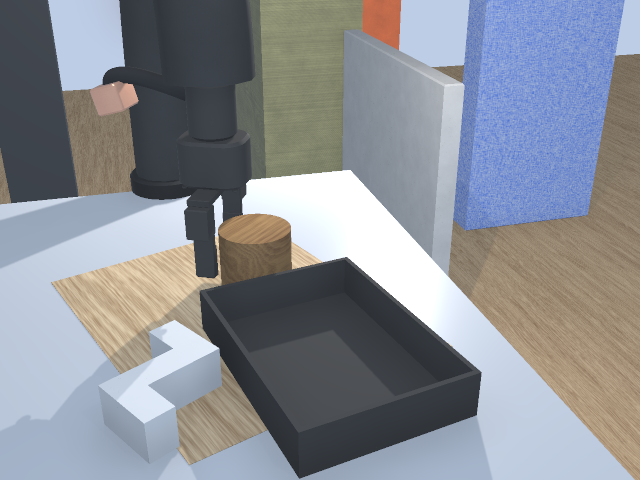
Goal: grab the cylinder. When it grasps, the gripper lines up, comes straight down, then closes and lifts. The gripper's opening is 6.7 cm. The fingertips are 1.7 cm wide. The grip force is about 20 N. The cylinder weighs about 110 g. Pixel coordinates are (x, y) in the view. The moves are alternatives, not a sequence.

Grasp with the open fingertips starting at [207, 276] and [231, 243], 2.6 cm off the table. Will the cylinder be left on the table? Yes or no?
Yes

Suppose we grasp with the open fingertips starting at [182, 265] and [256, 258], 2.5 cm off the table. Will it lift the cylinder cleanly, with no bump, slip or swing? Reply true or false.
false
